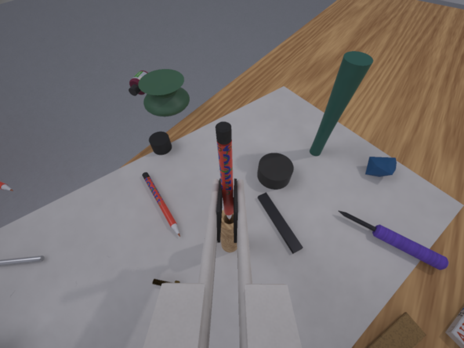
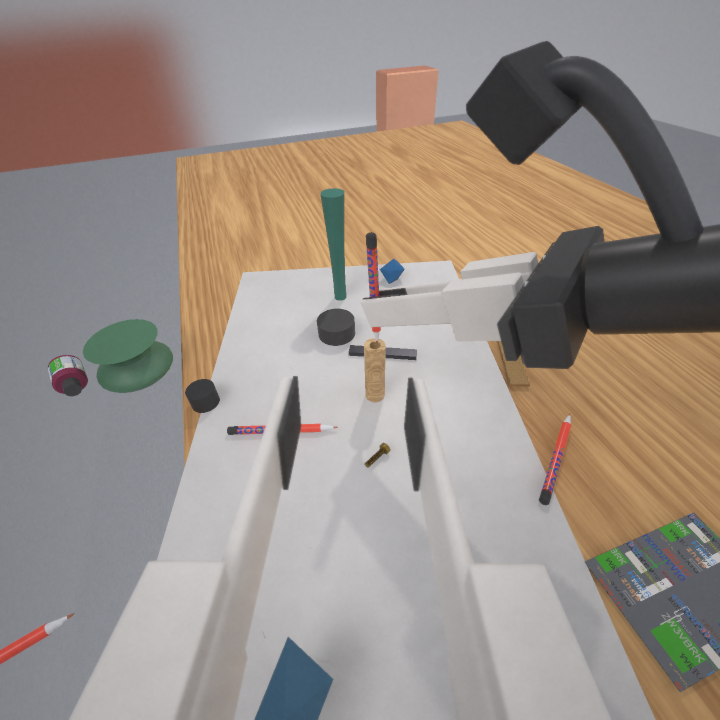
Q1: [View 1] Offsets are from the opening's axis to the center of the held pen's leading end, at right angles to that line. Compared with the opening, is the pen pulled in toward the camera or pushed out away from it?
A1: Pulled in

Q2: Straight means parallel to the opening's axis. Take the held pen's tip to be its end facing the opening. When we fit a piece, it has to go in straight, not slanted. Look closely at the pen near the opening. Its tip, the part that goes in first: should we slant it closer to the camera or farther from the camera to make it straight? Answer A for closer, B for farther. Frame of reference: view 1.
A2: B

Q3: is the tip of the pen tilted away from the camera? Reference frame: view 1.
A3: no

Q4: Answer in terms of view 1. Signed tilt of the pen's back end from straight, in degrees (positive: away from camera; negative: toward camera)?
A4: +2°
